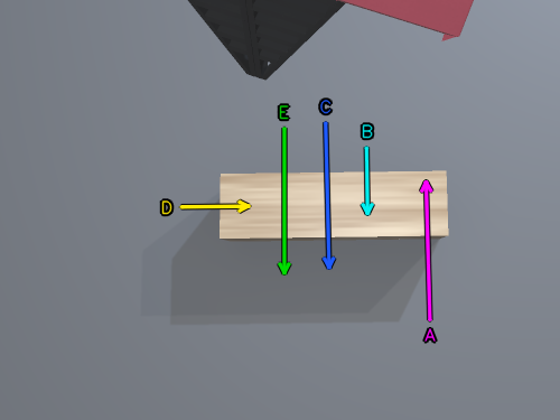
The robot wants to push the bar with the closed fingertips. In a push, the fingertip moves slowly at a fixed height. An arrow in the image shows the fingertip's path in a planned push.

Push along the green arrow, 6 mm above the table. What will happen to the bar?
It slides, and turns counterclockwise by about 50° (seen from above).

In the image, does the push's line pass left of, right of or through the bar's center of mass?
Left of it

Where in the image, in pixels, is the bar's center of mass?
(334, 207)

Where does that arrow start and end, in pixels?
From (284, 128) to (284, 272)
